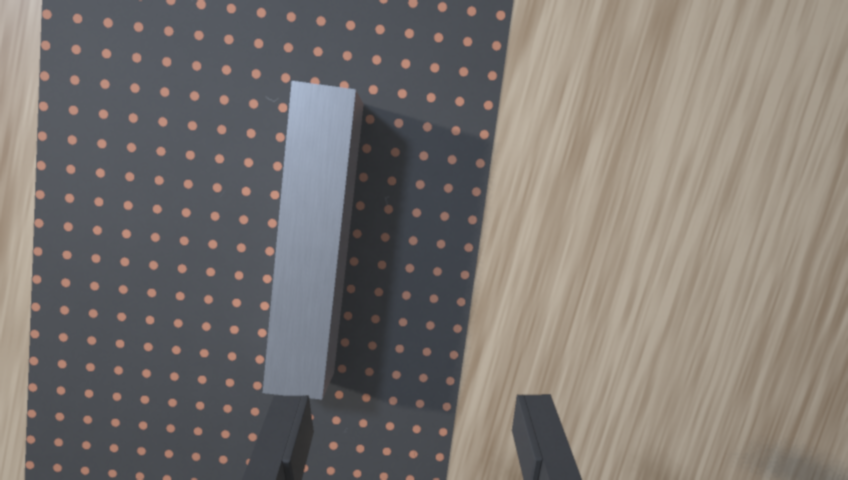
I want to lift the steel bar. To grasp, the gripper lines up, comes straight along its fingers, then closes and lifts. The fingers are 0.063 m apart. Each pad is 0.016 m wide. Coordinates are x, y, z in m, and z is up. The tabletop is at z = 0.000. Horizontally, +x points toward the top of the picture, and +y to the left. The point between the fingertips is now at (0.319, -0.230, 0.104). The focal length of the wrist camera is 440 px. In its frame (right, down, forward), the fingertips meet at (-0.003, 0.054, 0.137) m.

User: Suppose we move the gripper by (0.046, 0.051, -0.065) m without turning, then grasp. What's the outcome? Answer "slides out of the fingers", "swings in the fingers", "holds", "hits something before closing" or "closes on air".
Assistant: closes on air

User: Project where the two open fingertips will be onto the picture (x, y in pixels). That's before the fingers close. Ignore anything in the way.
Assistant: (228, 243) and (370, 244)

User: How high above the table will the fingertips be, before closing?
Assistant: 0.039 m

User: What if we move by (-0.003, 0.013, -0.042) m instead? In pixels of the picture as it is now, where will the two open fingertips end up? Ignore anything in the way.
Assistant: (304, 368) and (459, 367)

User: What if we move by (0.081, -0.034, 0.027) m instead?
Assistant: (421, 137) and (688, 139)
